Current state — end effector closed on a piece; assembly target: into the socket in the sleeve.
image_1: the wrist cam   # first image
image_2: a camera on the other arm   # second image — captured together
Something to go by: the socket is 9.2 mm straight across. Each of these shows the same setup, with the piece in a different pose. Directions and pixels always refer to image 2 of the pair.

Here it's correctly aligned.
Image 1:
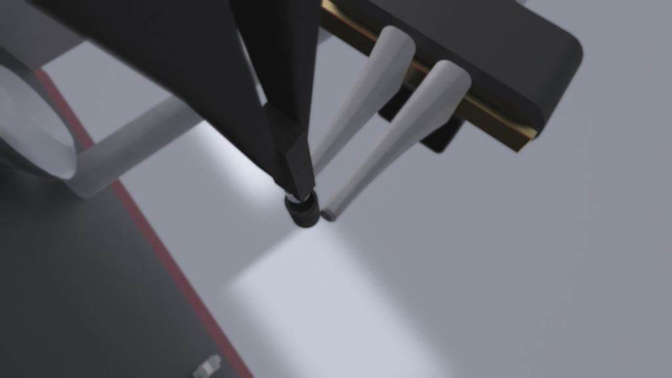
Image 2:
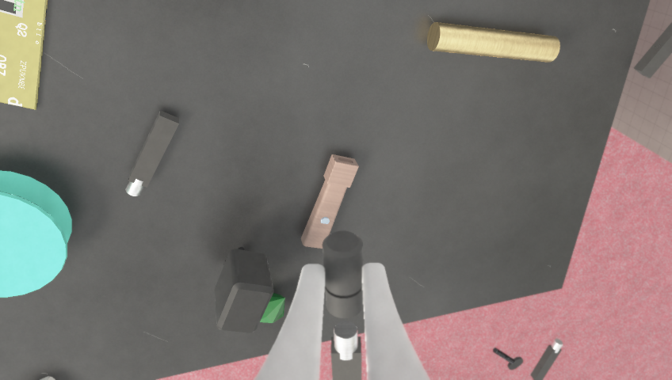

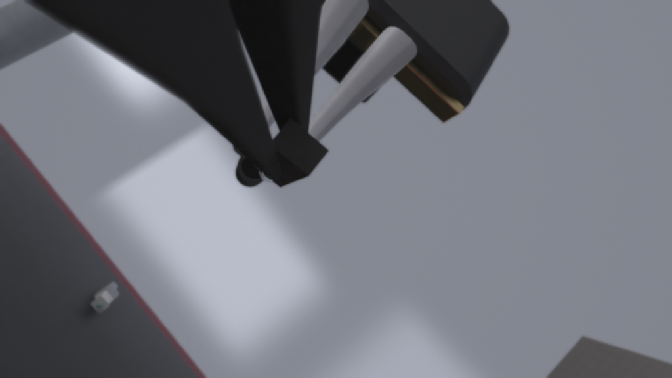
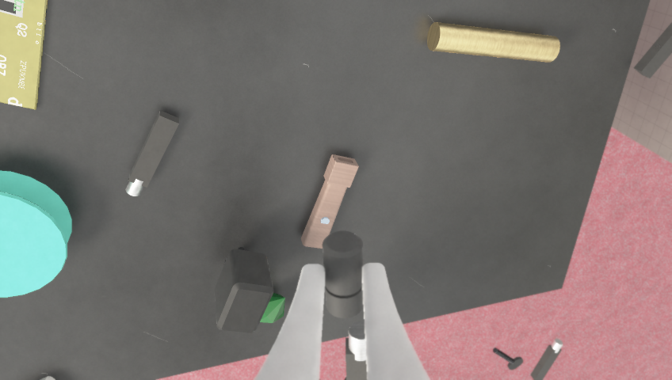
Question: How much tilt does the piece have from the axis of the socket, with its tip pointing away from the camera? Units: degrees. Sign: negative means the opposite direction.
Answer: 0

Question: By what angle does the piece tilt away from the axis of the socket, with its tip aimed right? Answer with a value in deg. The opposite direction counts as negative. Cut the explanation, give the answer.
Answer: 0

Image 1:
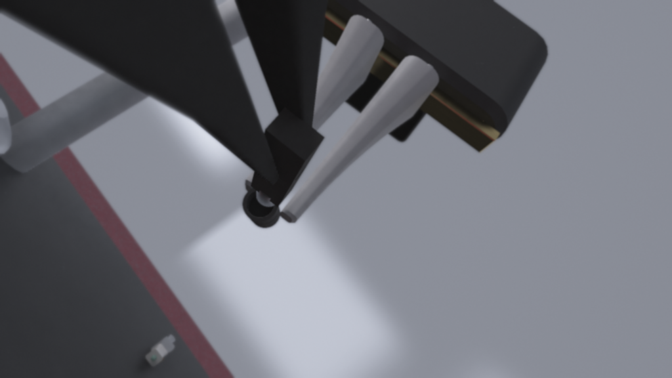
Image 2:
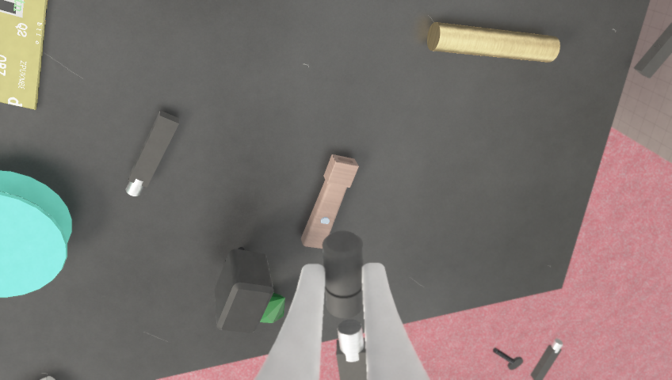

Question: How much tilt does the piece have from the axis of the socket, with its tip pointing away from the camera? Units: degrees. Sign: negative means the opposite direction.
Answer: 10

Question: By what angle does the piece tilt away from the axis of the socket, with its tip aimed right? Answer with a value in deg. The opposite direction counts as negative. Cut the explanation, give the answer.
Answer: -5
